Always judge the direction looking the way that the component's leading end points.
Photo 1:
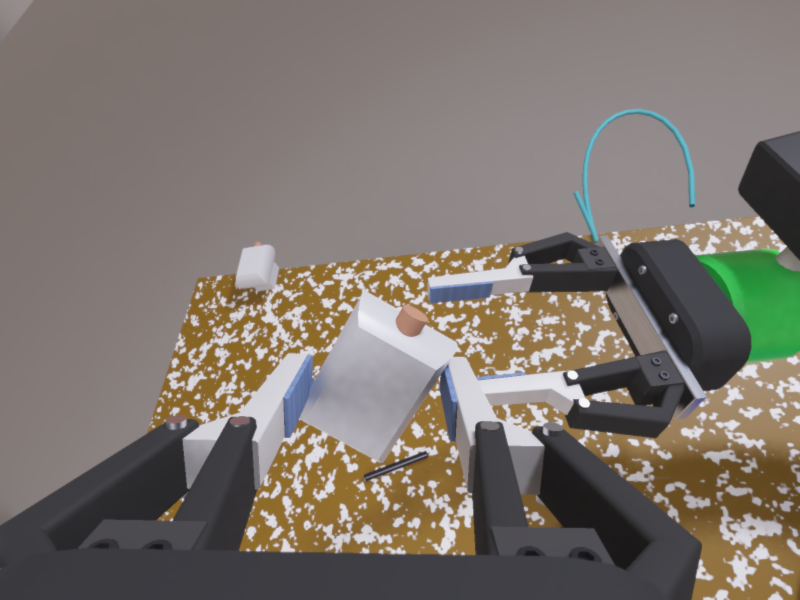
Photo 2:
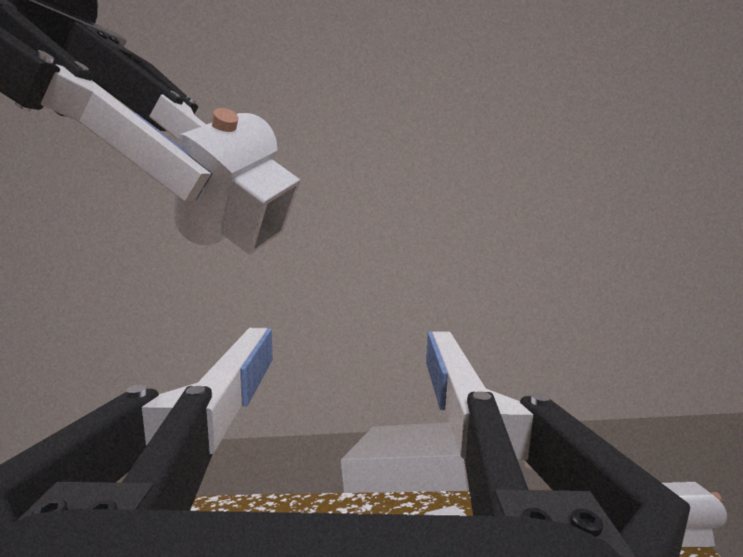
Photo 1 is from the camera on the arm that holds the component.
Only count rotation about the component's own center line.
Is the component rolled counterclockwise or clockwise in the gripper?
Clockwise
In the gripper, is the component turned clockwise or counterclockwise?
Clockwise
